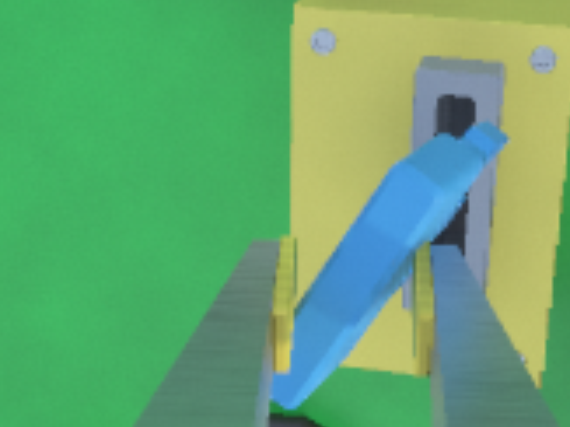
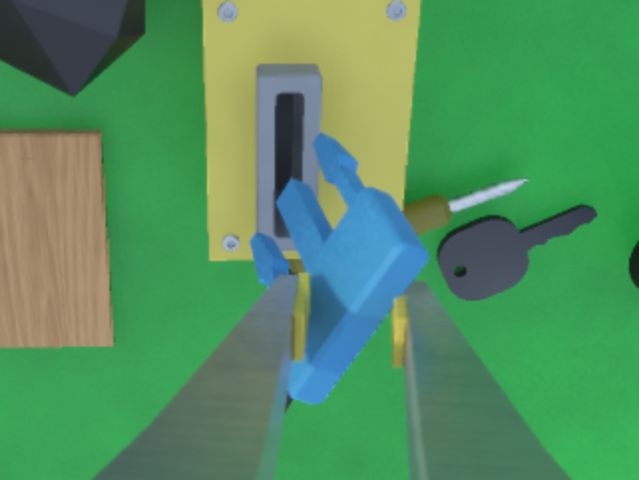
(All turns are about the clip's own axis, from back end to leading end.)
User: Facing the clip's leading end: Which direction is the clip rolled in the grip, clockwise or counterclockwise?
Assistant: counterclockwise
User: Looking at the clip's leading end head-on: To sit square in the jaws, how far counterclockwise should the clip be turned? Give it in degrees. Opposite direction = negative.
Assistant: -31.8
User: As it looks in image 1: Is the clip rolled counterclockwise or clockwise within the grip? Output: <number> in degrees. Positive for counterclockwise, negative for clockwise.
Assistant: -31.8
